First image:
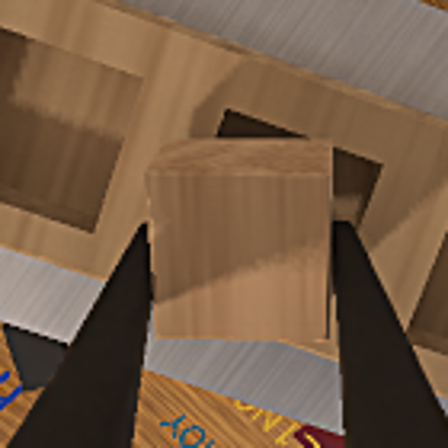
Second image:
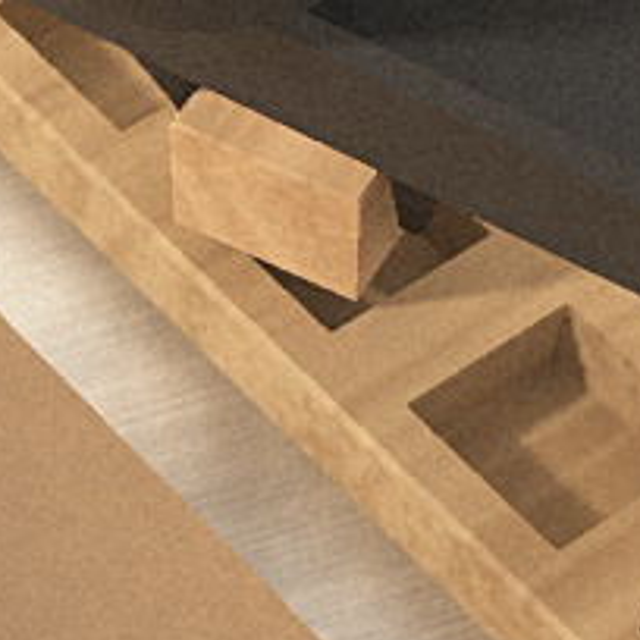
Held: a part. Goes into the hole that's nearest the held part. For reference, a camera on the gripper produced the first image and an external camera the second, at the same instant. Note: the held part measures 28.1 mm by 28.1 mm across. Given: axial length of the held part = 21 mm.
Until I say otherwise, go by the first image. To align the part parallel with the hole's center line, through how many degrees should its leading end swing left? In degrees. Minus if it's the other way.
3.5
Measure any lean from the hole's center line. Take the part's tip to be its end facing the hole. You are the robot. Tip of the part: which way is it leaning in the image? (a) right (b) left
a
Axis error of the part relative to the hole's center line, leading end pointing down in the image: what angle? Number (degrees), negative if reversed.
-6.3
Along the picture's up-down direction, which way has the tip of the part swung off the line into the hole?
Upward
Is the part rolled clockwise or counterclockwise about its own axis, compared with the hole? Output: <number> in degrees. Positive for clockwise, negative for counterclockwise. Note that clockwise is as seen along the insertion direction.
-20.2
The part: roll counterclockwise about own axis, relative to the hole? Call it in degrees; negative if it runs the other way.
20.2
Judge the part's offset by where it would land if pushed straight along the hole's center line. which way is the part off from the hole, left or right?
left
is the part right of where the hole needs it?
no
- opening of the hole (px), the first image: (277, 213)
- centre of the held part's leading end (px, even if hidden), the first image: (251, 216)
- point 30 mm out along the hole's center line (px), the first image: (275, 256)
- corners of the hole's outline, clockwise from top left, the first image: (226, 107), (383, 164), (325, 314), (172, 261)
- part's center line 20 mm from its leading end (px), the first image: (240, 257)
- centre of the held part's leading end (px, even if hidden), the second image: (315, 190)
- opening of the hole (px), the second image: (340, 216)
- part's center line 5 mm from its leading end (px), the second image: (315, 166)
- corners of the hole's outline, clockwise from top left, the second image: (189, 198), (350, 104), (492, 234), (330, 333)
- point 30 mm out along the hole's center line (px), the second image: (369, 60)
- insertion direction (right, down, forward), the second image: [-0.04, 0.53, 0.85]
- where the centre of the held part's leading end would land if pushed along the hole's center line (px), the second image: (312, 202)
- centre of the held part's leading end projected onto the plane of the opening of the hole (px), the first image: (252, 213)
